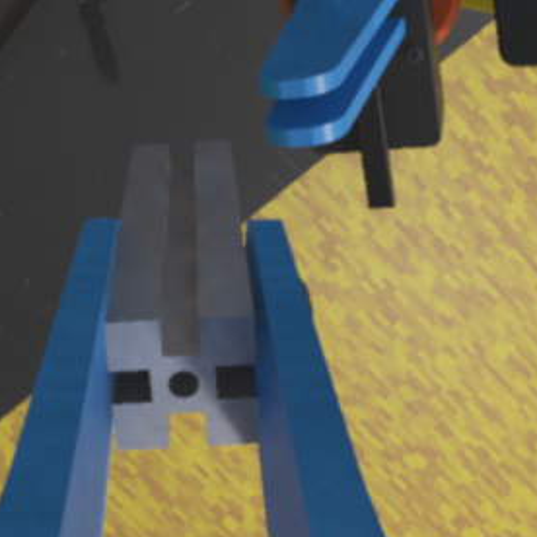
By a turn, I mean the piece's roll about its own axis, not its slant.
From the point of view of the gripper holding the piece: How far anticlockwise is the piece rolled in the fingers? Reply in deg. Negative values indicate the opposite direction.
4
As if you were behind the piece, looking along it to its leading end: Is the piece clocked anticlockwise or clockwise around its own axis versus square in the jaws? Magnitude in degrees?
Anticlockwise, 4°
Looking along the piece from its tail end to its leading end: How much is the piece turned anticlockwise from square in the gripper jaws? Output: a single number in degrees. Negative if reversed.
4
